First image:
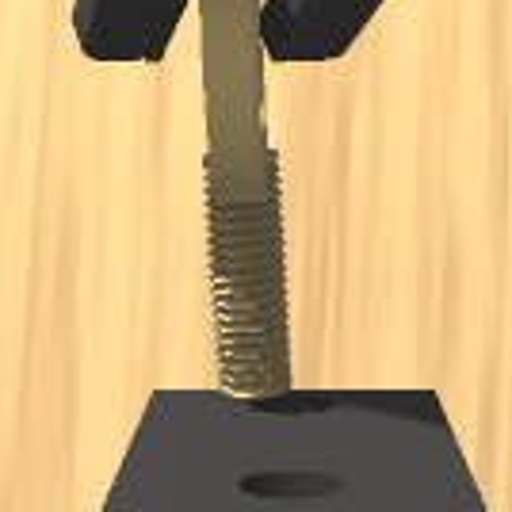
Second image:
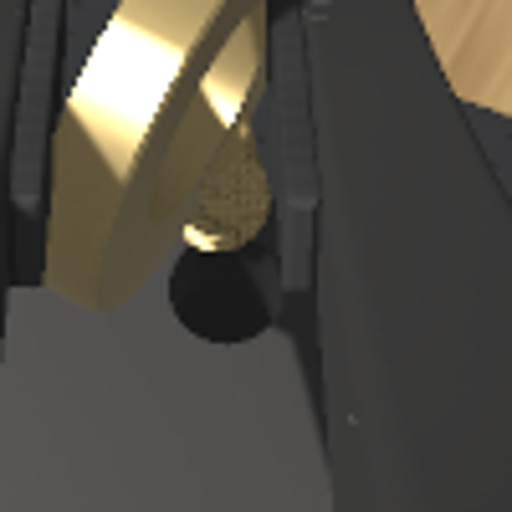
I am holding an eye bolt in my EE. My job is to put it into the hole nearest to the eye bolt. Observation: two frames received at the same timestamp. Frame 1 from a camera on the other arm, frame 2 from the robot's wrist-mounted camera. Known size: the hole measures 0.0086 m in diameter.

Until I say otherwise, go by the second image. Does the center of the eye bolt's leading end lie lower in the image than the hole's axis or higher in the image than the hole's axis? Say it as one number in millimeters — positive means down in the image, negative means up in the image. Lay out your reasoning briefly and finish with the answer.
Tip at (217, 201), hole at (226, 288)
Gap along the axis ≈ 0.6 mm
Pushed straight in, it lands at (217, 204)
Its miss has a component of 84.3 px up in the image
Scale that way ≈ 12.81 px/mm
Offset = 84.3 / 12.81 = 6.6 mm
So: -6.6
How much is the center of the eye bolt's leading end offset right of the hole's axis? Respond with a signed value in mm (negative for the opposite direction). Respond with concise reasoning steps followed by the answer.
Tip at (217, 201), hole at (226, 288)
Gap along the axis ≈ 0.6 mm
Pushed straight in, it lands at (217, 204)
Its miss has a component of 8.1 px left
Scale that way ≈ 13.41 px/mm
Offset = 8.1 / 13.41 = 0.6 mm
So: -0.6
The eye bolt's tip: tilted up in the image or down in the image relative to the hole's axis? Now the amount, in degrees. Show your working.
Tip at (217, 201)
30 mm back along its center line: (181, 110)
If it were straight, that would be at (230, 73)
The difference has a component of 34.8 px down in the image
At about 15.26 px/mm, that's 34.8 / 15.26 = 2.3 mm
Its back end leans asin(2.3 / 30) = 4° that way, so its tip points up in the image
So: 4° up
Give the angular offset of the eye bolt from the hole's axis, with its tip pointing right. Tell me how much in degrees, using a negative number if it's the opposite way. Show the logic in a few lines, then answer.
Tip at (217, 201)
30 mm back along its center line: (181, 110)
If it were straight, that would be at (230, 73)
The difference has a component of 49.5 px left
At about 16.23 px/mm, that's 49.5 / 16.23 = 3.0 mm
Its back end leans asin(3.0 / 30) = 6° that way, so its tip points right
So: +6
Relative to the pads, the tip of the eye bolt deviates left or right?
right
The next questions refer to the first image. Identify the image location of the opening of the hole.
(291, 405)
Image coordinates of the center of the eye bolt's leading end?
(255, 388)
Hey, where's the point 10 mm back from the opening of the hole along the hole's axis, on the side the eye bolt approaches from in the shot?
(291, 305)
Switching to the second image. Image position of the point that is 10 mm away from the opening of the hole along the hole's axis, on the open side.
(231, 256)
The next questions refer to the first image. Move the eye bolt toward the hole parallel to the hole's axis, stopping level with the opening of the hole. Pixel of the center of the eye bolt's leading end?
(255, 393)
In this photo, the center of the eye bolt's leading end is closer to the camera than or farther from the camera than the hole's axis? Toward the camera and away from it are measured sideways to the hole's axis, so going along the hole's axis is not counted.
farther
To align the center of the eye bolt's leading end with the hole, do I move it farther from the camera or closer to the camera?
closer
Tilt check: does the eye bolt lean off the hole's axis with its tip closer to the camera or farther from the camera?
farther
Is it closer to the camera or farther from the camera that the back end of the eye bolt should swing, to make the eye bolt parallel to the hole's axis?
farther
